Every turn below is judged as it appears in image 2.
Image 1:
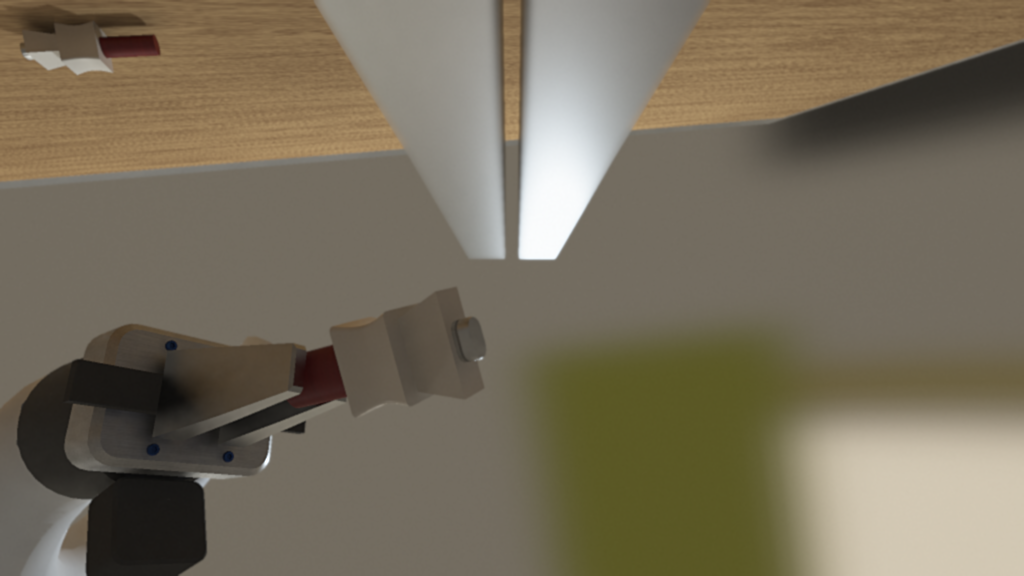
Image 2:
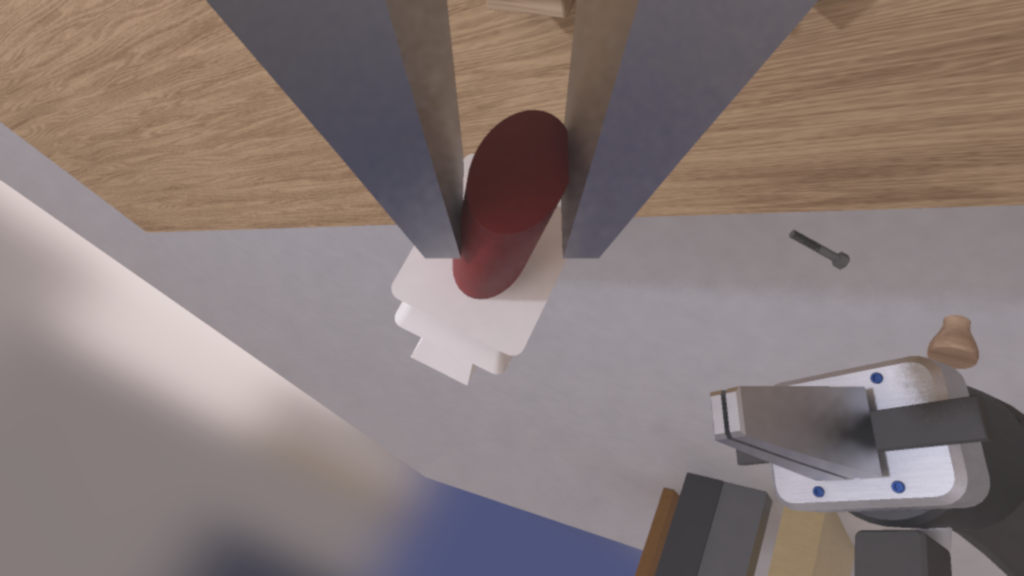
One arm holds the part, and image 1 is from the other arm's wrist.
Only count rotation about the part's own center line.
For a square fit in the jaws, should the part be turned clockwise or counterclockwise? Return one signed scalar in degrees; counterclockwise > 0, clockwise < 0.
26

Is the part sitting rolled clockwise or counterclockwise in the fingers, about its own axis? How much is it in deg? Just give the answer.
26° clockwise
